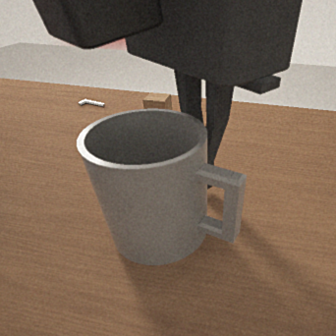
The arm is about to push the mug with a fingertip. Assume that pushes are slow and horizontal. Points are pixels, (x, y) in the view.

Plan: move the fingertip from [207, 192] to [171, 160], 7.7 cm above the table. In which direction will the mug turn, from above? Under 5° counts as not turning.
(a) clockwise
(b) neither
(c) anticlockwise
b
